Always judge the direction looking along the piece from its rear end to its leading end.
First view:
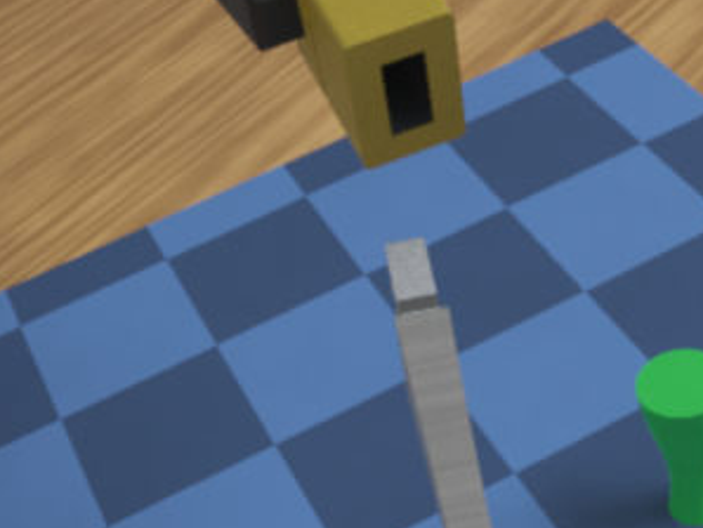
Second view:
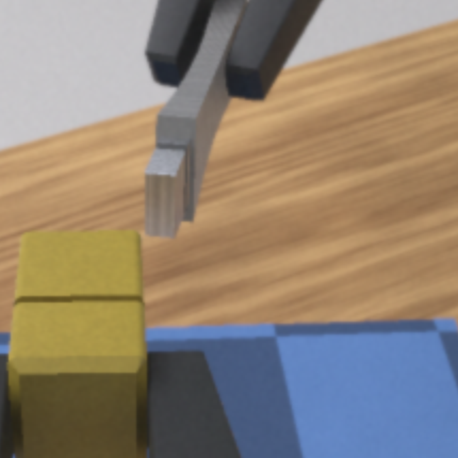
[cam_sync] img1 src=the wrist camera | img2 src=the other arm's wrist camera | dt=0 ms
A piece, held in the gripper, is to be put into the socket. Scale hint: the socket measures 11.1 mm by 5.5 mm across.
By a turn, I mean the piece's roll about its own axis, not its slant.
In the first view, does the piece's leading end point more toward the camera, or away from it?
Away
